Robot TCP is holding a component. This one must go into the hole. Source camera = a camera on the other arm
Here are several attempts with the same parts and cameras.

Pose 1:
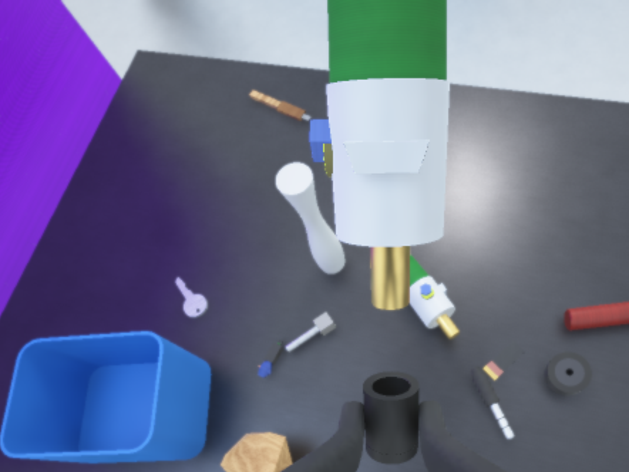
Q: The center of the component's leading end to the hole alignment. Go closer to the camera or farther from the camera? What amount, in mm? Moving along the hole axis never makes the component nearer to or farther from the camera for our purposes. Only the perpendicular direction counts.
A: 0 mm

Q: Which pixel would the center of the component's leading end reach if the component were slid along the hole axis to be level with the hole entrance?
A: x=391, y=385

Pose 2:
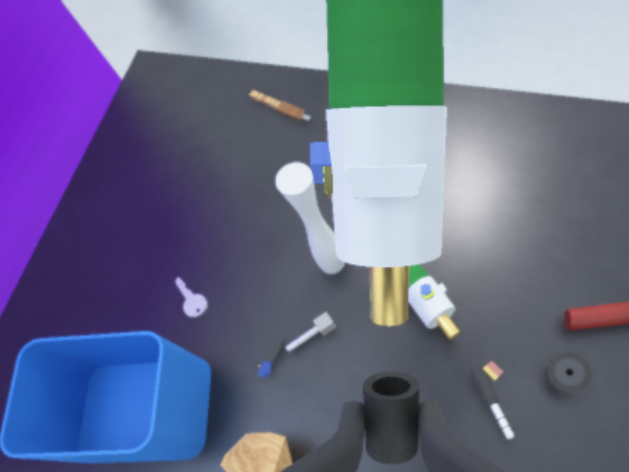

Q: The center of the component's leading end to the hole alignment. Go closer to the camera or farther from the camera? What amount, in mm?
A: 0 mm

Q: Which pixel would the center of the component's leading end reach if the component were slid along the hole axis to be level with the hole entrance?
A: x=390, y=385

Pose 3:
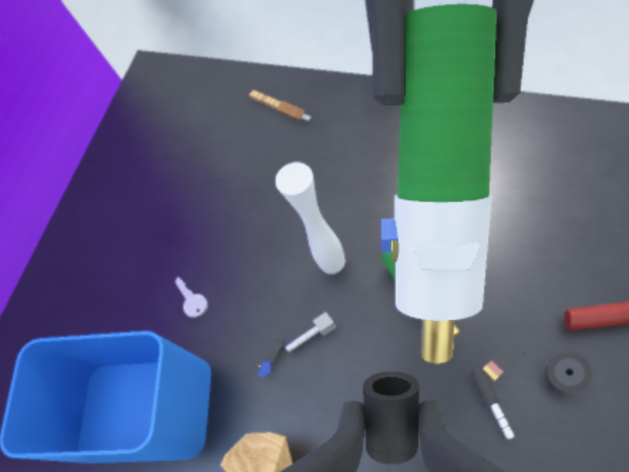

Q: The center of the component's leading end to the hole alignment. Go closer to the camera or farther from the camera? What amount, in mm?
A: closer, 20 mm

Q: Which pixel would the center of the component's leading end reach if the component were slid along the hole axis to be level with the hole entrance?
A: x=436, y=356

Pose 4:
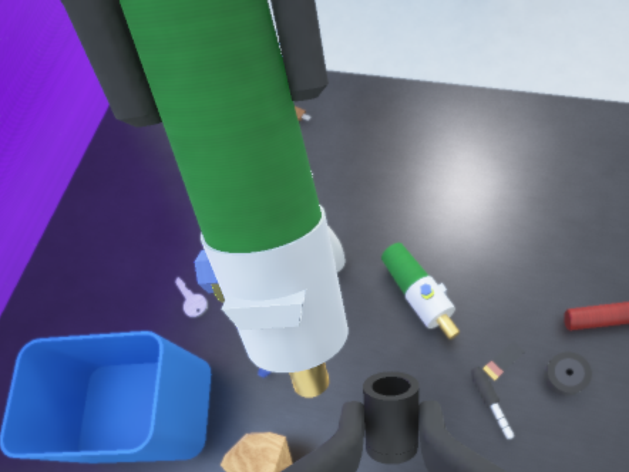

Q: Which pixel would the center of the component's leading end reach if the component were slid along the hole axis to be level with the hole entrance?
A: x=312, y=390

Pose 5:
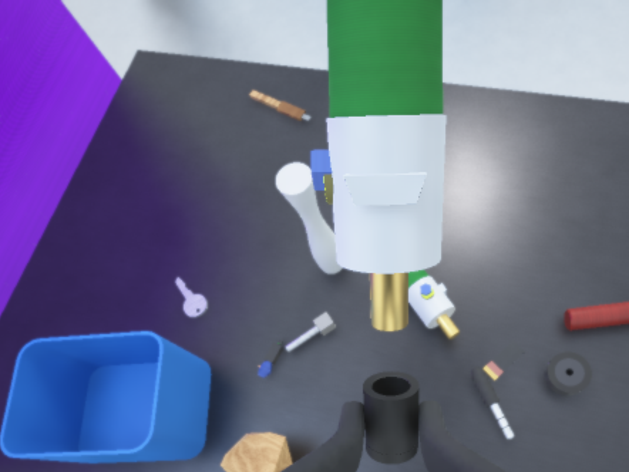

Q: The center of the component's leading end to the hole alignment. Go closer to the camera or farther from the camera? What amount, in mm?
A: 0 mm

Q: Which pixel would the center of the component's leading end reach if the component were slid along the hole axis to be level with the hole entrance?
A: x=390, y=384

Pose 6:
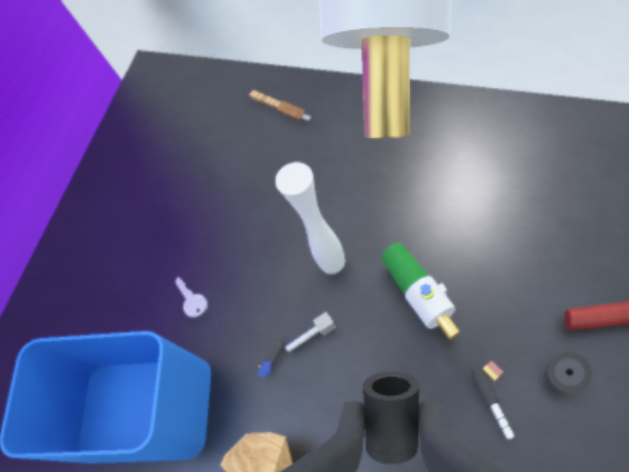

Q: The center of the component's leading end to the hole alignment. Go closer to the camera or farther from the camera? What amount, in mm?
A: 0 mm

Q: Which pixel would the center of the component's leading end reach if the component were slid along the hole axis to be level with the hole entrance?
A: x=390, y=385

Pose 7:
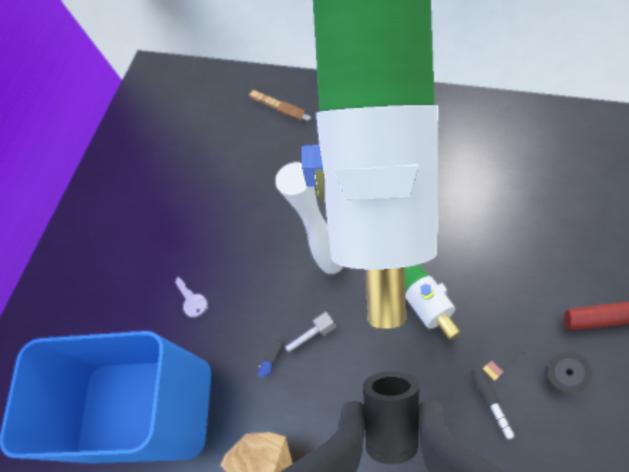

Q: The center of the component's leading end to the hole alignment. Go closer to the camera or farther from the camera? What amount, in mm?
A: farther, 1 mm

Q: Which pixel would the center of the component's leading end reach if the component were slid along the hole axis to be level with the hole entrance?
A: x=388, y=387
